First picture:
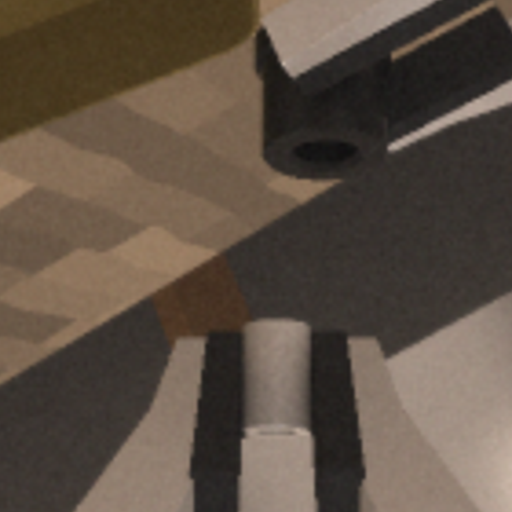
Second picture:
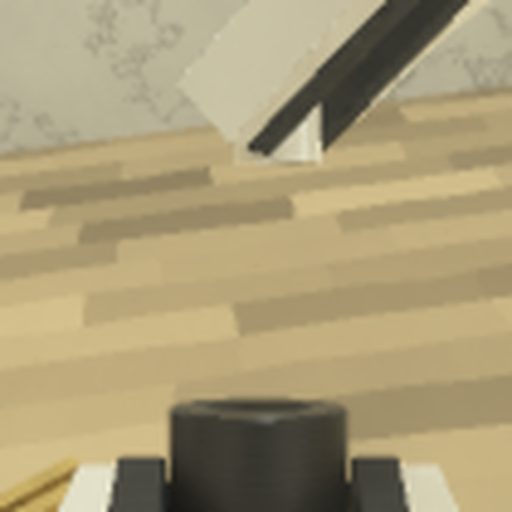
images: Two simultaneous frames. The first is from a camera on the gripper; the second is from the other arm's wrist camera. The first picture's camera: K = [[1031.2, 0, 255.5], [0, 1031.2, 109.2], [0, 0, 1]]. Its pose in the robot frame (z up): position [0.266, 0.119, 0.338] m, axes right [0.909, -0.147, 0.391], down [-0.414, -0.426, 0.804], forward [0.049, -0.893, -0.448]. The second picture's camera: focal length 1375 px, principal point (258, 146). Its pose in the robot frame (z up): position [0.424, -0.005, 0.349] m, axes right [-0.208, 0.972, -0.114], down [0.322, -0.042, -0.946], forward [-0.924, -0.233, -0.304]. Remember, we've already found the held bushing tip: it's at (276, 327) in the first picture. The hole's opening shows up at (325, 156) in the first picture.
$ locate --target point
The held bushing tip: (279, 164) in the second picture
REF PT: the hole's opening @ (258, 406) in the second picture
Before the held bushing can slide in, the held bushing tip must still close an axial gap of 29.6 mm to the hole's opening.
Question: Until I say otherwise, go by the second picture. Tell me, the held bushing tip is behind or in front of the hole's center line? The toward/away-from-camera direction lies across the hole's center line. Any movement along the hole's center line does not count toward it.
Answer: behind
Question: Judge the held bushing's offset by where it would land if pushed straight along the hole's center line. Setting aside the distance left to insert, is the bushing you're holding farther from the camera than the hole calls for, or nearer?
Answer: Farther
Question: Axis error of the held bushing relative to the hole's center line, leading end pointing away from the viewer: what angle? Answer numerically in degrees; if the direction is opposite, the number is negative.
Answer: -1
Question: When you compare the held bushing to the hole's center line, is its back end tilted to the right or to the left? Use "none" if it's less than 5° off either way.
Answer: none
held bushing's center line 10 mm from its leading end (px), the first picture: (276, 391)
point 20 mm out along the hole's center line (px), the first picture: (328, 268)
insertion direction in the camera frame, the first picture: [0.01, -0.89, 0.45]
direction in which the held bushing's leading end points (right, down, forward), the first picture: [0.01, -0.90, 0.44]
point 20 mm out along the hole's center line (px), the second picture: (258, 239)
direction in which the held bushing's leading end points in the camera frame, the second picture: [0.01, 1.00, -0.09]
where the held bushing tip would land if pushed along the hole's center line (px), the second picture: (279, 399)
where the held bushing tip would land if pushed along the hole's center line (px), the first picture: (276, 158)
